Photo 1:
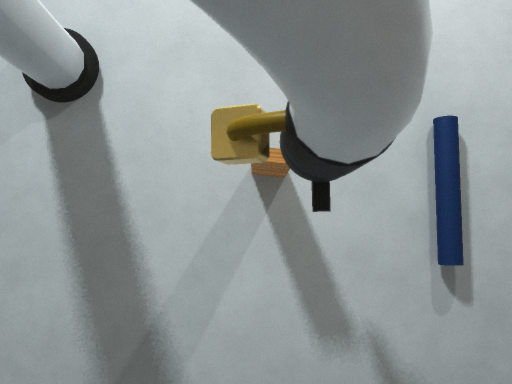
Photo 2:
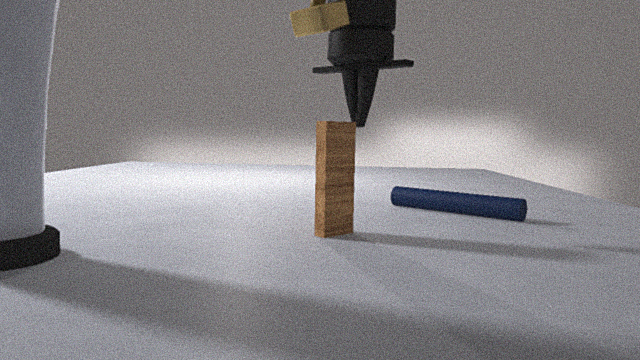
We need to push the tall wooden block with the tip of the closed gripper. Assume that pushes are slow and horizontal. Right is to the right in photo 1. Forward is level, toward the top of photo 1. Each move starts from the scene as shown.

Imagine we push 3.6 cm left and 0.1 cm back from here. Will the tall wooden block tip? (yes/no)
yes

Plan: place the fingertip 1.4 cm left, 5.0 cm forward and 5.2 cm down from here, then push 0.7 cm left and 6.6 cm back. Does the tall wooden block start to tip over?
Yes
